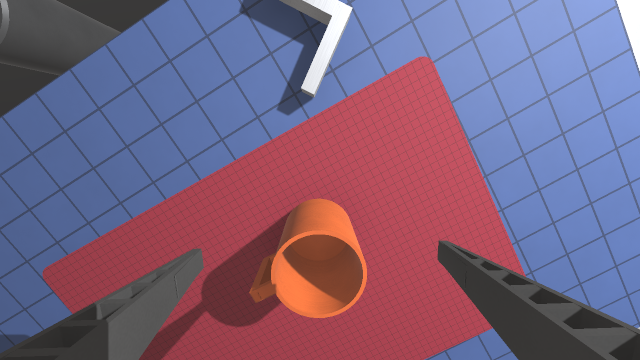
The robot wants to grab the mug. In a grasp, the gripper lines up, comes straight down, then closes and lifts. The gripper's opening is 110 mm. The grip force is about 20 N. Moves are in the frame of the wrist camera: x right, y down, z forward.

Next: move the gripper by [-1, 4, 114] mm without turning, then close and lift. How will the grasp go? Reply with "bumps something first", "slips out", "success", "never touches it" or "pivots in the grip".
slips out

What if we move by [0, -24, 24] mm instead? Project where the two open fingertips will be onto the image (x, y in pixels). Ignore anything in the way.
[222, 201] and [418, 195]

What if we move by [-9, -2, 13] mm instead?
[196, 246] and [408, 239]

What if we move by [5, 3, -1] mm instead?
[213, 264] and [449, 256]

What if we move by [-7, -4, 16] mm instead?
[202, 241] and [411, 234]

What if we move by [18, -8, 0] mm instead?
[241, 240] and [476, 232]

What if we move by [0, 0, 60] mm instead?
[241, 232] and [398, 226]

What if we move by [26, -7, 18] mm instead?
[266, 234] and [471, 227]

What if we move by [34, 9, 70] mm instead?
[291, 241] and [440, 236]
